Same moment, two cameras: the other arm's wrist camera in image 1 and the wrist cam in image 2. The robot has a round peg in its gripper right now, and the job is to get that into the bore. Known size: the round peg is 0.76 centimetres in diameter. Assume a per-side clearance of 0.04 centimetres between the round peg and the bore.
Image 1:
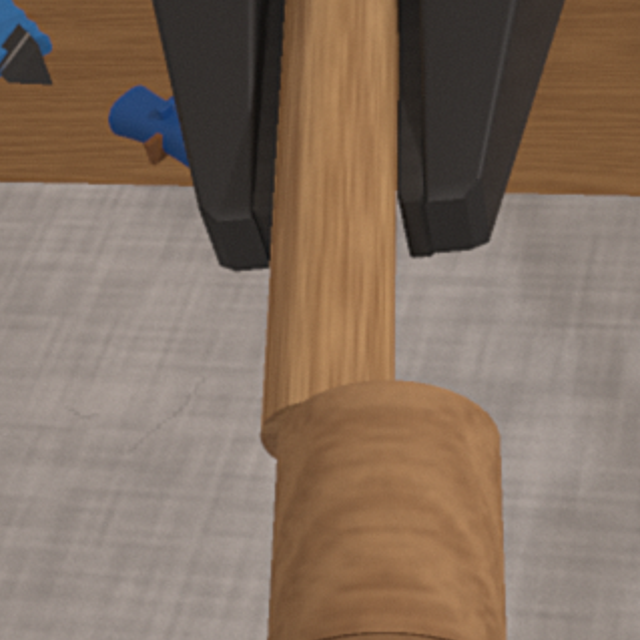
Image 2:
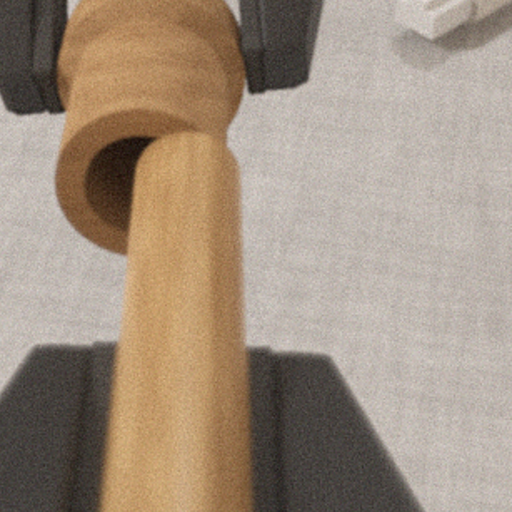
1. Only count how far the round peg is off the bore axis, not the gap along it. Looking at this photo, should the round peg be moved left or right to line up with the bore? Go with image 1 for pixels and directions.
It should be moved right.
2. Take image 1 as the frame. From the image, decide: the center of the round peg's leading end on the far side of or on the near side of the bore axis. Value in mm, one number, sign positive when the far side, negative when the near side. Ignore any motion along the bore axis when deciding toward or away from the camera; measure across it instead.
-0.3
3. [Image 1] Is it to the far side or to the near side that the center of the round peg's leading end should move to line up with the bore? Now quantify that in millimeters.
Far side, 0.3 mm
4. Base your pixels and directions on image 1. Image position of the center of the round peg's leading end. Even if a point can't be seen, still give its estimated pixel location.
(327, 438)
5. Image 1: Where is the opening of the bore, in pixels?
(389, 445)
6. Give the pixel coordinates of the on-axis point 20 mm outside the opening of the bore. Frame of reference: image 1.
(391, 179)
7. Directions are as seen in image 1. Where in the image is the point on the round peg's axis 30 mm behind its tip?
(339, 59)
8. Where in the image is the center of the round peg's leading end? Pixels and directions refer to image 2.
(188, 177)
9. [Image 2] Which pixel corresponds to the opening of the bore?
(141, 186)
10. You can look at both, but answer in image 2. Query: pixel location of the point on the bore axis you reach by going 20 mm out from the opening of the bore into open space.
(125, 361)
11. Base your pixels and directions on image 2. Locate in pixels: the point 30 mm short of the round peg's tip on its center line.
(178, 472)
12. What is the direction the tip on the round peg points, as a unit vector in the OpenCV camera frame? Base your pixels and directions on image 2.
[0.00, -0.54, 0.84]
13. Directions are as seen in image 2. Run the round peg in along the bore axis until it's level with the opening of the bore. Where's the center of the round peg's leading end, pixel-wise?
(188, 176)
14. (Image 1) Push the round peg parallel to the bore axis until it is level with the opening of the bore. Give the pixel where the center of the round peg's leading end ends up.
(327, 440)
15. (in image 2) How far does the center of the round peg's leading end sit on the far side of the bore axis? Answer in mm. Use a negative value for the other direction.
-1.1
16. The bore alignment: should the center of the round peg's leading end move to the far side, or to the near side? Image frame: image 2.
Far side
